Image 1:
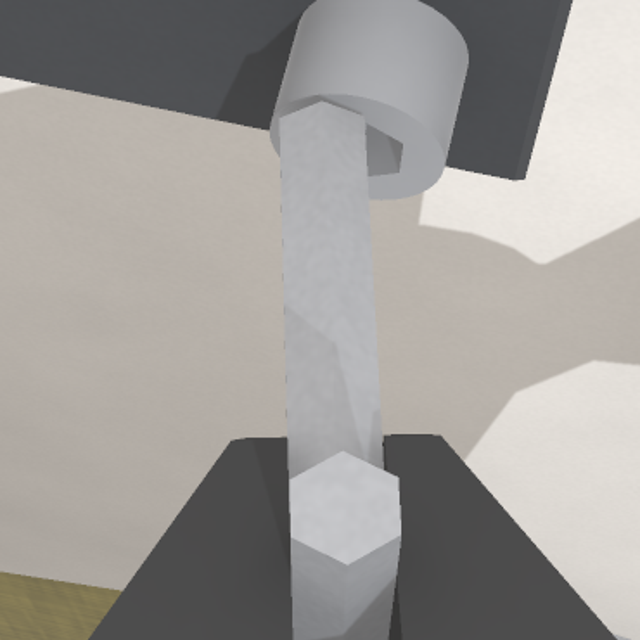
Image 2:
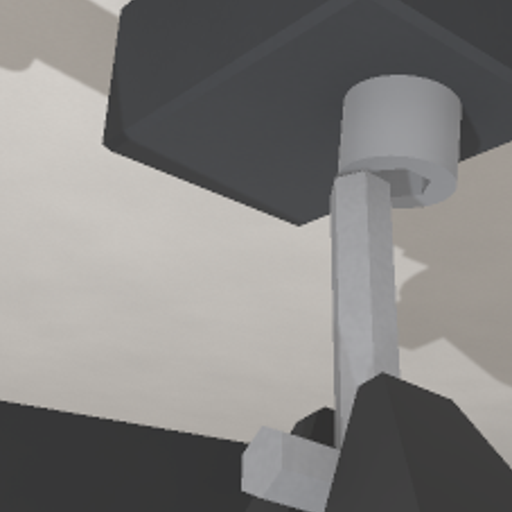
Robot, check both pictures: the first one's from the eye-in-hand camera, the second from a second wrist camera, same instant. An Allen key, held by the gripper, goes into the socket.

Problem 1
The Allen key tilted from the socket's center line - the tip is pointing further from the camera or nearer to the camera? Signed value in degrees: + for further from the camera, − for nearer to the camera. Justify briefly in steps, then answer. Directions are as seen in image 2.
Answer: If it were straight, the Allen key would be seen about 65° from end-on
It's seen about 51° from end-on
Its back end leans 65 - 51 = 14° nearer to the camera, so its tip points further from the camera
Answer: 14
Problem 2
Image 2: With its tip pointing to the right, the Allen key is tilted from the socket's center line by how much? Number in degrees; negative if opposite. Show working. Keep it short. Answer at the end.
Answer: Tip at (359, 187)
20 mm back along its center line: (365, 340)
If it were straight, that would be at (346, 358)
The difference has a component of 18.2 px to the right
At about 9.4 px/mm, that's 18.2 / 9.4 = 1.9 mm
Its back end leans asin(1.9 / 20) = 5° that way, so its tip points to the left
Answer: -5
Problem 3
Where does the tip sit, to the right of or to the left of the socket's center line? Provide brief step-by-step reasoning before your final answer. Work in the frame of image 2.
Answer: Tip at (359, 187), socket at (397, 183)
Gap along the axis ≈ 0.9 mm
Pushed straight in, it lands at (360, 180)
Its miss has a component of 36.9 px to the left
Scale that way ≈ 8.85 px/mm
Offset = 36.9 / 8.85 = 4.2 mm
Answer: left
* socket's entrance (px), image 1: (356, 149)
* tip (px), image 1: (321, 128)
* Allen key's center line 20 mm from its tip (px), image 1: (330, 361)
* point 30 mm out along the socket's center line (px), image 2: (378, 444)
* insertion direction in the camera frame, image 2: [0.08, -0.97, 0.23]
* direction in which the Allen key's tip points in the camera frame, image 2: [-0.02, -0.89, 0.46]
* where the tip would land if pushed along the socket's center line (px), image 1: (324, 117)
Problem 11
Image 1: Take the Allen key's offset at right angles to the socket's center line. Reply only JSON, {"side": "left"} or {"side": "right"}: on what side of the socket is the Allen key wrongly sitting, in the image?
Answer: {"side": "left"}
